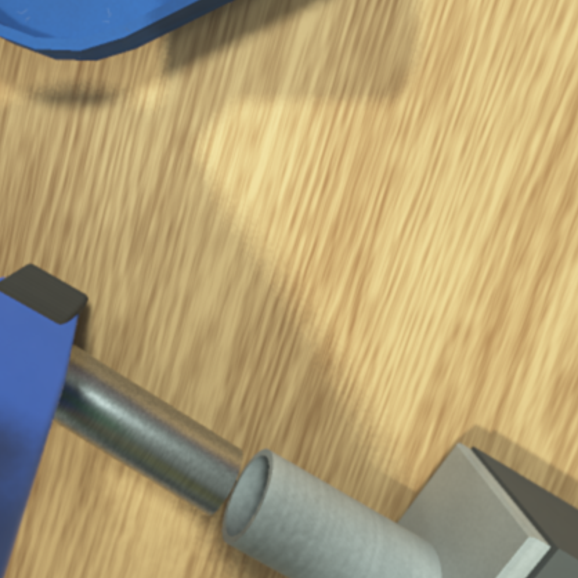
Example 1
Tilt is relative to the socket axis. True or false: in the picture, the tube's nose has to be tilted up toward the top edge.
True
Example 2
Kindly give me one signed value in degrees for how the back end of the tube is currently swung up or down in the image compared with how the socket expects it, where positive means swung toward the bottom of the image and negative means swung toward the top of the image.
-2.0°
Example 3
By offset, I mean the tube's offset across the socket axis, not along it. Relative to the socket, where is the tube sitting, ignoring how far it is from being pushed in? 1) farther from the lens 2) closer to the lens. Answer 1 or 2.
1
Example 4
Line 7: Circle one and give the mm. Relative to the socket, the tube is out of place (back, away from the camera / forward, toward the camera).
Back, away from the camera, 5.4 mm
